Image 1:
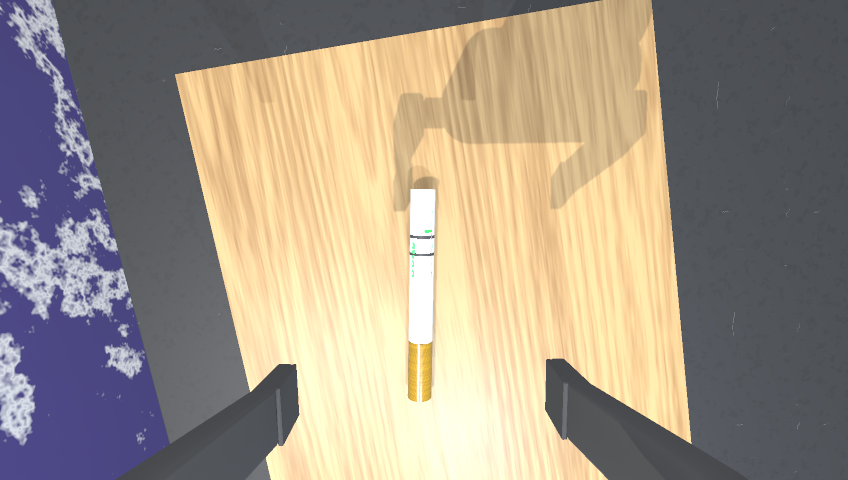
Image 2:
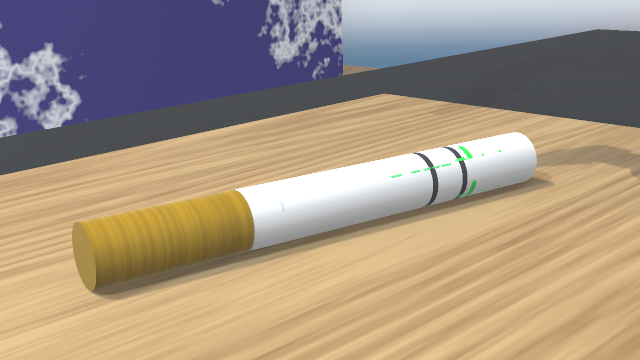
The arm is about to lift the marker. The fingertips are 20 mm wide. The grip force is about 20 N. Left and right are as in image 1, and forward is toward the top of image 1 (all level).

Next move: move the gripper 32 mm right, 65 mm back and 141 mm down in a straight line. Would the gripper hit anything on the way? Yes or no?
Yes
